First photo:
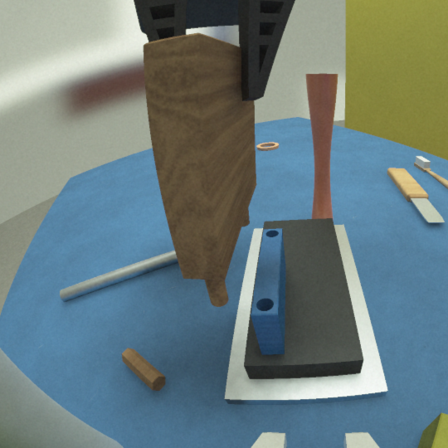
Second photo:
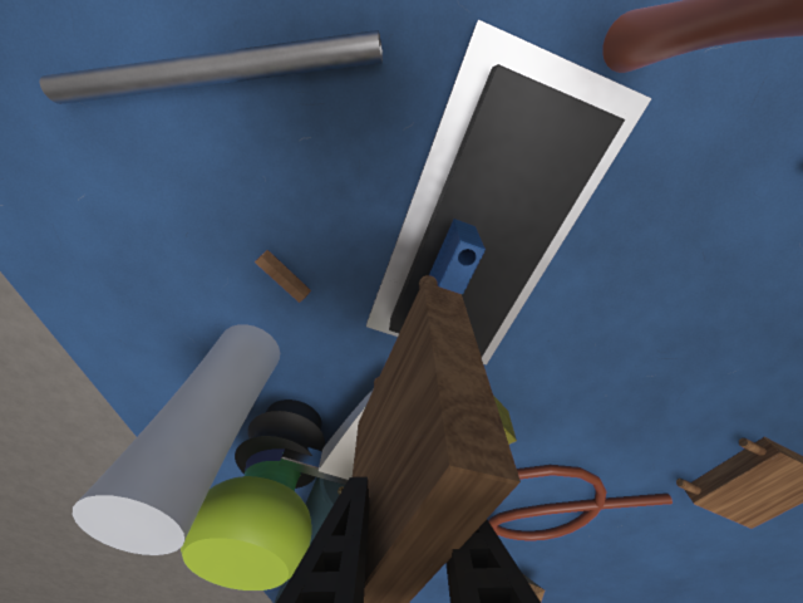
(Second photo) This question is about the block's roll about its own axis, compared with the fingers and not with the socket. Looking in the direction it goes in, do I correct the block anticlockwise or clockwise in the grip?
anticlockwise
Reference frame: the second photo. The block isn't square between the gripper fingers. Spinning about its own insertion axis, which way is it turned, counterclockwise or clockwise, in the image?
clockwise
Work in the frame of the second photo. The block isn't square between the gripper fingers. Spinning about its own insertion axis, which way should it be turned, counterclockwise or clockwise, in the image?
counterclockwise
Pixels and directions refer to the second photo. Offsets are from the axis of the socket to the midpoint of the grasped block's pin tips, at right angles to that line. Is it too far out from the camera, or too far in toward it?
Too far out from the camera, 4 mm.
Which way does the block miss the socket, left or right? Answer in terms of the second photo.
left
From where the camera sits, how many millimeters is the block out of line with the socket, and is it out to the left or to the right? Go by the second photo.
14 mm, to the left
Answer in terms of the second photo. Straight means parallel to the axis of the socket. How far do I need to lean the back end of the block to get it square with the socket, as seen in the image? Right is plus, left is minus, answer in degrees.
-3°
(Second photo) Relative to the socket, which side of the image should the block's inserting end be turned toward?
Right
